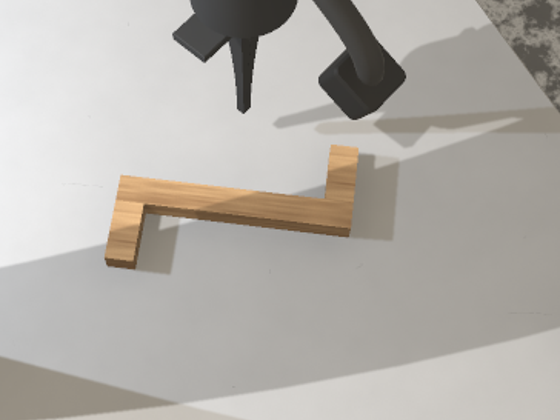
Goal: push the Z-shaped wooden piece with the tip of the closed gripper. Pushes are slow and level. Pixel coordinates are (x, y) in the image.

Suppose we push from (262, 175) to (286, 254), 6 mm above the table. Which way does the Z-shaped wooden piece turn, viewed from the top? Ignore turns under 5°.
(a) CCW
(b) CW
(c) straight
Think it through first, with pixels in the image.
In the image, it goes mostly down.
The center of mass is at (234, 206).
The push's line passes right of the center of mass.
Pushing down, right of the center of mass, turns it clockwise.
Answer: b
